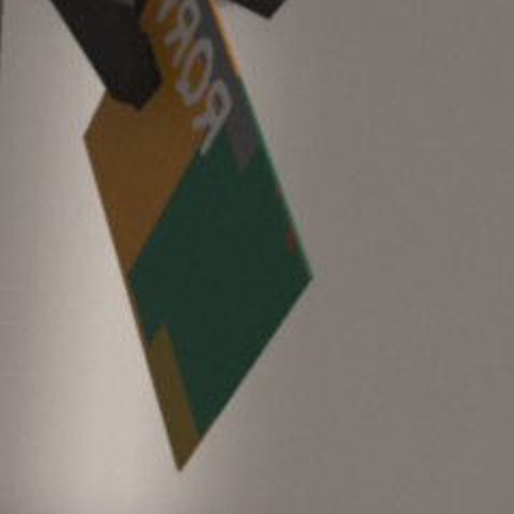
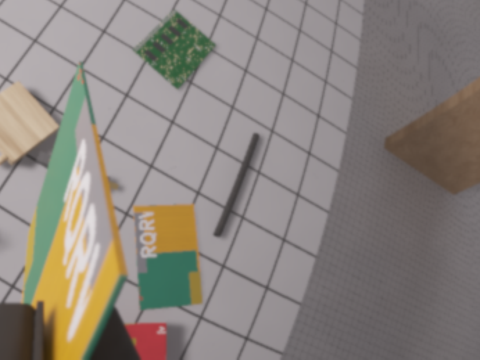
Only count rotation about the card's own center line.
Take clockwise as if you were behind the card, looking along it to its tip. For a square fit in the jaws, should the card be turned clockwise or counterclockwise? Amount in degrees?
Counterclockwise, 14°
